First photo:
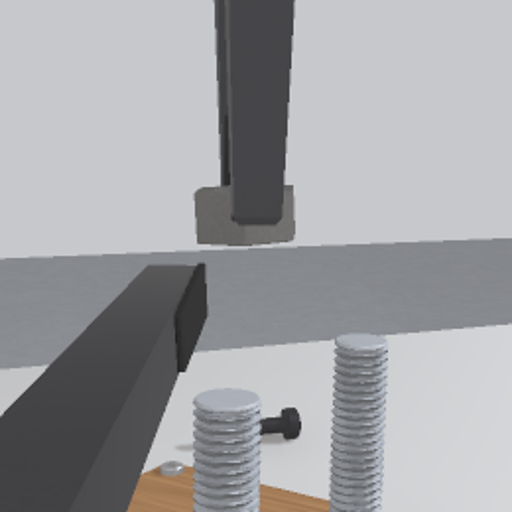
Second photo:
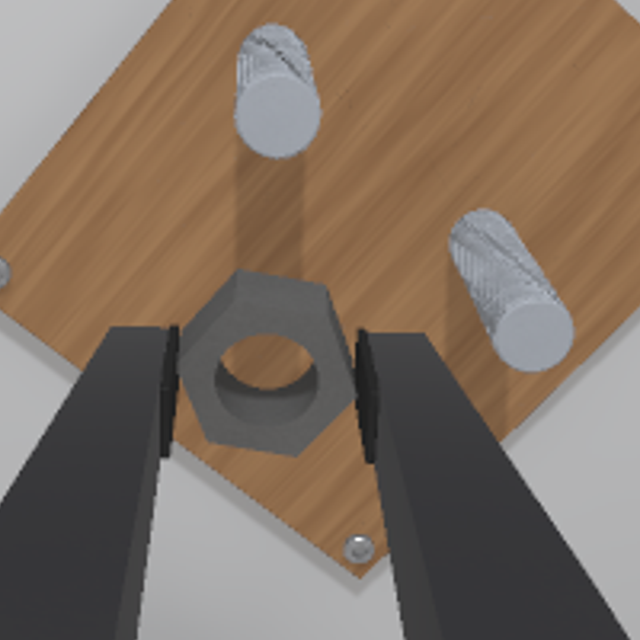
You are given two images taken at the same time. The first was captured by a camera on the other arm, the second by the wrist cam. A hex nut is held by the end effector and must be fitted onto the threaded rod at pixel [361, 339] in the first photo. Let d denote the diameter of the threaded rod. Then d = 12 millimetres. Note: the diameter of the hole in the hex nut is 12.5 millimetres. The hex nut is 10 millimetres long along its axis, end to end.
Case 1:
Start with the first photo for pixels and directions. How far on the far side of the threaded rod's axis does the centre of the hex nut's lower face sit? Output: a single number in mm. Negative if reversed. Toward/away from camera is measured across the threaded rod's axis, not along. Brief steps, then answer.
Leading end at (247, 238), threaded rod at (361, 339)
Gap along the axis ≈ 21.5 mm
Pushed straight on, it lands at (246, 340)
Its miss has a component of 3.1 px toward the camera
Scale that way ≈ 1.18 px/mm
Offset = 3.1 / 1.18 = 2.6 mm
=> -2.6

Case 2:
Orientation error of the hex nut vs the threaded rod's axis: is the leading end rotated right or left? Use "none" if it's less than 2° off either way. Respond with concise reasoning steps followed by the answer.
Leading end at (247, 238)
10 mm back along its center line: (245, 190)
If it were straight, that would be at (248, 190)
The difference has a component of 3.2 px left
At about 4.97 px/mm, that's 3.2 / 4.97 = 0.6 mm
Its tail end leans asin(0.6 / 10) = 3° that way, so its leading end points right
=> right

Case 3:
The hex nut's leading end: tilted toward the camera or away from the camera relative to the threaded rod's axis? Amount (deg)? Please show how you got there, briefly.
If it were straight, the hex nut would be seen about 81° from end-on
It's seen about 82° from end-on
Its tail end leans 82 - 81 = 1° away from the camera, so its leading end points toward the camera
=> toward, 1°

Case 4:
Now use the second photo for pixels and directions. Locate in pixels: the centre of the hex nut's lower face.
(267, 344)

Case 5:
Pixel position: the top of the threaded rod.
(278, 117)

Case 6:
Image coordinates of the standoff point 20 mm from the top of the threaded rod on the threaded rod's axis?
(281, 151)

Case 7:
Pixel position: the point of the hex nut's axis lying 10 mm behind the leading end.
(266, 380)

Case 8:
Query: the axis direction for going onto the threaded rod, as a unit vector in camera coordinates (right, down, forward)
[-0.01, -0.38, 0.92]

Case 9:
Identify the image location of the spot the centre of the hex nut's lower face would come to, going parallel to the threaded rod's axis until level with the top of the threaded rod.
(265, 288)
